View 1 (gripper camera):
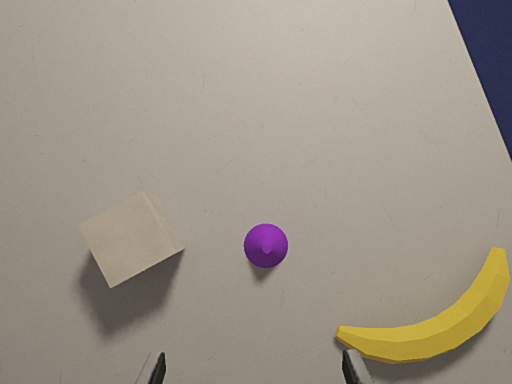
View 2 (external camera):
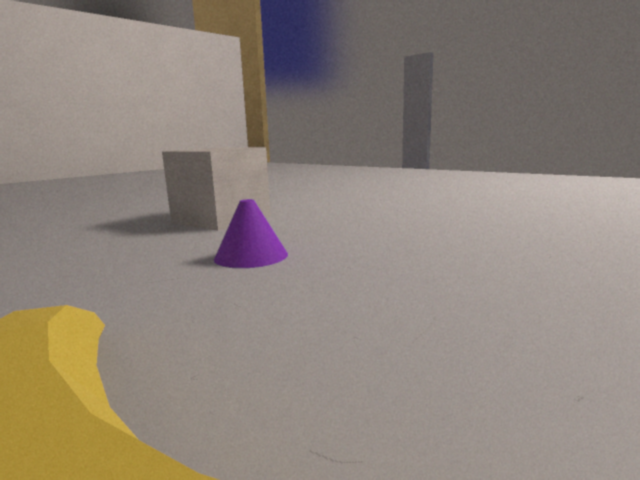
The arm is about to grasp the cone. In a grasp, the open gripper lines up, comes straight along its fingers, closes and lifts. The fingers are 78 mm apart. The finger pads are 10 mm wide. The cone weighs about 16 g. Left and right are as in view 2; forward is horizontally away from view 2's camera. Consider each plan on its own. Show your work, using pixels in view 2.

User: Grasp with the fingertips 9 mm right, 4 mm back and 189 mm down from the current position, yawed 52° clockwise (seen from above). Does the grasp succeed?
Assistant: Open fingertips: (140, 269) and (240, 231)
Their height above the table: 9 mm
Way in: clear.
Between the pads: nothing. They close 1 mm short of it.
Answer: No

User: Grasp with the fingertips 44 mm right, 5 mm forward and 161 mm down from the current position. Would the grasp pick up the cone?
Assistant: Open fingertips: (241, 184) and (288, 200)
Their height above the table: 37 mm
Way in: clear.
Between the pads: nothing. They close 4 mm short of it.
Answer: No.
